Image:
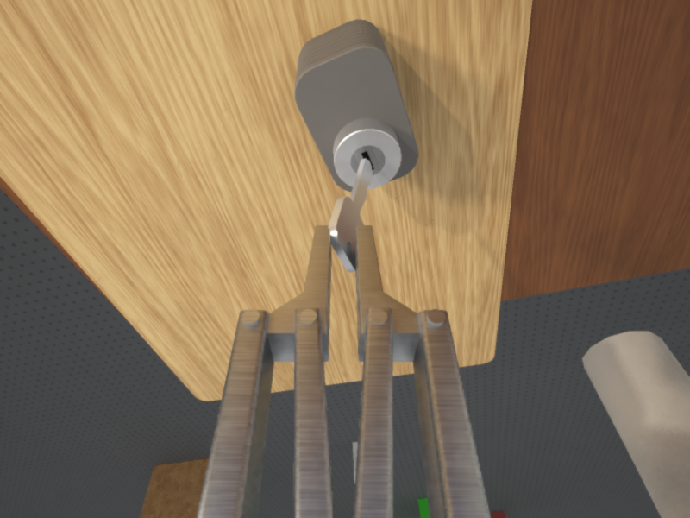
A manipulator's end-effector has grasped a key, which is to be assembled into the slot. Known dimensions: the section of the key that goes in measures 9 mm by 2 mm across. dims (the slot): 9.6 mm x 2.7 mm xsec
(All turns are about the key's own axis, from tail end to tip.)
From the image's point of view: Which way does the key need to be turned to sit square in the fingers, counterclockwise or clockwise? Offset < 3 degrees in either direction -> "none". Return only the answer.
Clockwise
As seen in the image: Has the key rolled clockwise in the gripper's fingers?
No
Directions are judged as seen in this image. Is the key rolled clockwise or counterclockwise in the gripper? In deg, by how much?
Counterclockwise, 23 degrees
